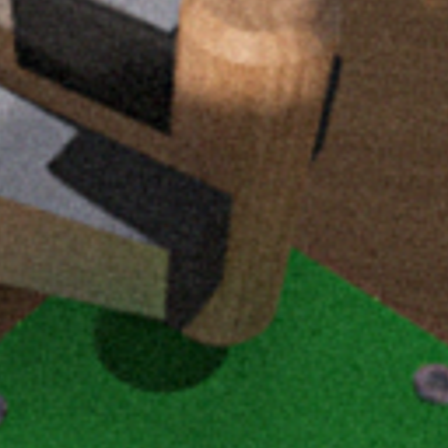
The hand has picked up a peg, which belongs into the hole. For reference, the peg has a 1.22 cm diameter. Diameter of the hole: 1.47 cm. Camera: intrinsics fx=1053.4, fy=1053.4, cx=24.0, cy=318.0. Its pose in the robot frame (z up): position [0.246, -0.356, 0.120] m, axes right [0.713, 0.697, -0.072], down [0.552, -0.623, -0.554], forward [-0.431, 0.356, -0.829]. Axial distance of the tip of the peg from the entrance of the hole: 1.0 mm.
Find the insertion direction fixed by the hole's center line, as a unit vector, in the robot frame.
[0.00, 0.00, -1.00]
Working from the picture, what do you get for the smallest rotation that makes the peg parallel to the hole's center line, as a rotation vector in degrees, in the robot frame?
[0, 0, 0]
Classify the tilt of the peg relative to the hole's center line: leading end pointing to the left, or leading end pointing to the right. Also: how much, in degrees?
0.0 degrees
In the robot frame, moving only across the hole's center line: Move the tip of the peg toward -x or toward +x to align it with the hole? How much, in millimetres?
-x, 3 mm
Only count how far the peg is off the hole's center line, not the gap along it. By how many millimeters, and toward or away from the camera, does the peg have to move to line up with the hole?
4 mm toward the camera.
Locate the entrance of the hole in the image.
(160, 333)
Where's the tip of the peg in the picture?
(218, 304)
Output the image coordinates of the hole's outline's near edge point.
(153, 392)
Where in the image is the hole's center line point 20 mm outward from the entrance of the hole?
(168, 214)
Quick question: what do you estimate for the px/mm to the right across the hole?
9.4
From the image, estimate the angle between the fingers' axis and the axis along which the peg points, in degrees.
90.0 degrees
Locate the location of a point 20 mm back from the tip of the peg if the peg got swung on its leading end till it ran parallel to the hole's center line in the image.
(235, 181)
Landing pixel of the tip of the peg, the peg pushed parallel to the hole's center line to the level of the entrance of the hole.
(217, 310)
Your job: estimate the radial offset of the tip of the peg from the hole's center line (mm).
7 mm
